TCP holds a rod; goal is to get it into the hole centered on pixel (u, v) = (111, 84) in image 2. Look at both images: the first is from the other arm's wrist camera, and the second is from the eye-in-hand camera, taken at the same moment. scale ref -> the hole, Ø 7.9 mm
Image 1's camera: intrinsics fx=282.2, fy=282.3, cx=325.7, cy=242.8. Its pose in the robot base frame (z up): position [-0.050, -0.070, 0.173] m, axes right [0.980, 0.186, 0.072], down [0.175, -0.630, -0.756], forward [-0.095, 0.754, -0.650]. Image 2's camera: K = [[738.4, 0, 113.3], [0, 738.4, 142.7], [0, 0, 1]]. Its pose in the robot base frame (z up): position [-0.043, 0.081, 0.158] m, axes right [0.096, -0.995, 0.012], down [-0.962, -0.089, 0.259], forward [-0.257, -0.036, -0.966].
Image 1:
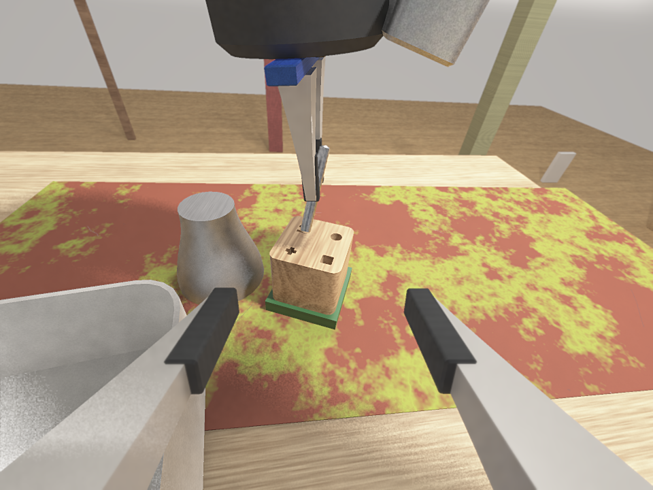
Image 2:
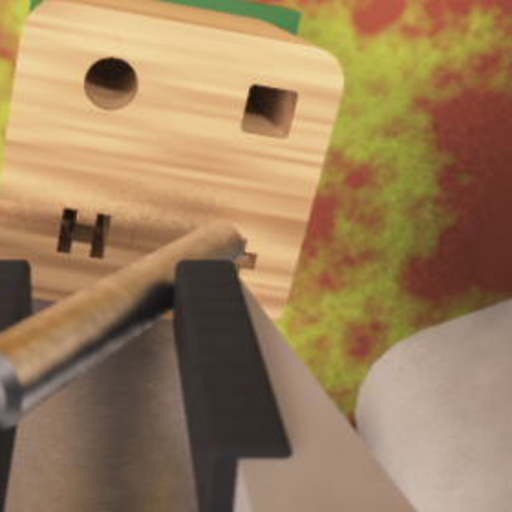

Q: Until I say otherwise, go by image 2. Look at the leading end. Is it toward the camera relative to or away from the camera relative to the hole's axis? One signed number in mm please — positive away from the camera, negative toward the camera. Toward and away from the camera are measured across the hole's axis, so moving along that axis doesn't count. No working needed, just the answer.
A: 22.8
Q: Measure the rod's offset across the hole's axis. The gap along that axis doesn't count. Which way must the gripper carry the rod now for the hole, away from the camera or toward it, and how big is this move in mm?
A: Toward the camera, 22.8 mm.
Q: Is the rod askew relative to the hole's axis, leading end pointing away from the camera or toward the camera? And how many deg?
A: away, 17°
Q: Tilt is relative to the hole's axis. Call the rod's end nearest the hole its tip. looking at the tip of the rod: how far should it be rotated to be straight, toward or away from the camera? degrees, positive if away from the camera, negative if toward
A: -17°
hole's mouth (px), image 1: (336, 236)
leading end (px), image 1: (305, 232)
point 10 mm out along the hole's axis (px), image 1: (337, 225)
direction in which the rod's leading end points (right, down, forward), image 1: [-0.24, 0.95, 0.19]
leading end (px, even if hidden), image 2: (222, 243)
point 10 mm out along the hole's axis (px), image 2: (111, 97)
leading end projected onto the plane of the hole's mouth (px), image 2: (209, 209)
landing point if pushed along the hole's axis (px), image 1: (304, 248)
